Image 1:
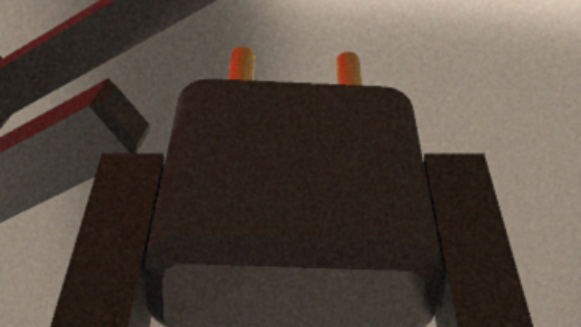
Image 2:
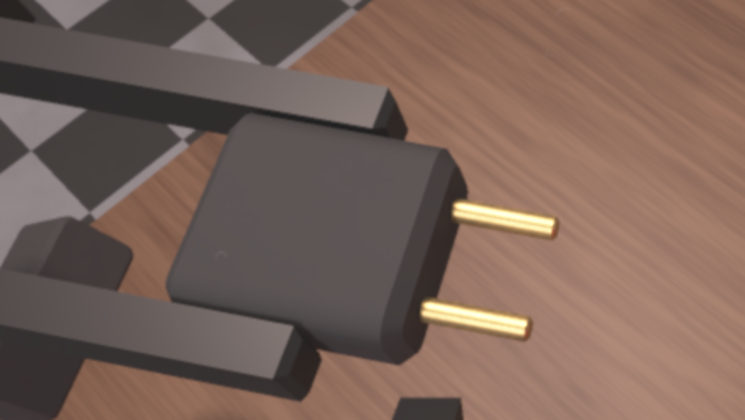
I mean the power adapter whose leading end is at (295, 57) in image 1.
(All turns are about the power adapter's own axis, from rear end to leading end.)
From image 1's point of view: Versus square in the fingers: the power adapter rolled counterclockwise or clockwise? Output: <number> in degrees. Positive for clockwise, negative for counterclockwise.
3
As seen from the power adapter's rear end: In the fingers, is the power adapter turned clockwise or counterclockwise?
clockwise
